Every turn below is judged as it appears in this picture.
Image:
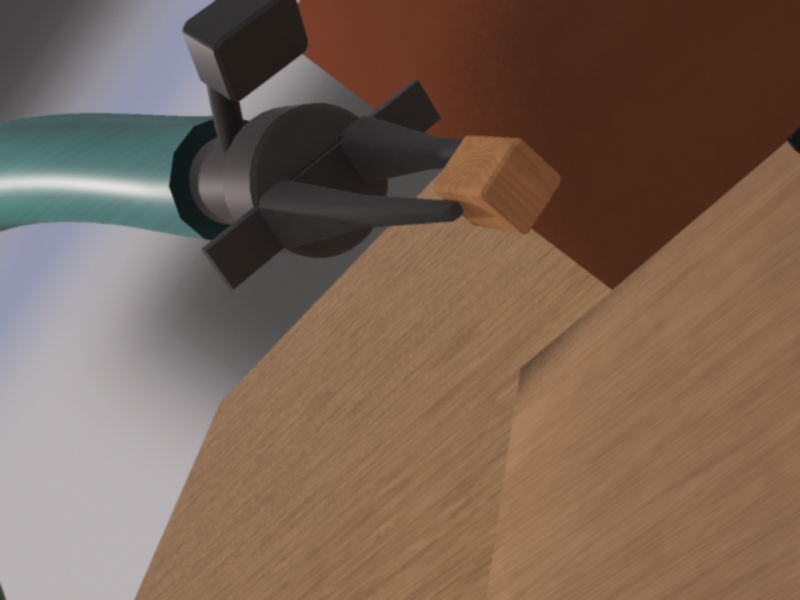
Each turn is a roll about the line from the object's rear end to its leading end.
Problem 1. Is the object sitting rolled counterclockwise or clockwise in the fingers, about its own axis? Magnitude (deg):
18.1° counterclockwise

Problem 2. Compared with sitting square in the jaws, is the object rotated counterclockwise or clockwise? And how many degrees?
18.1° counterclockwise
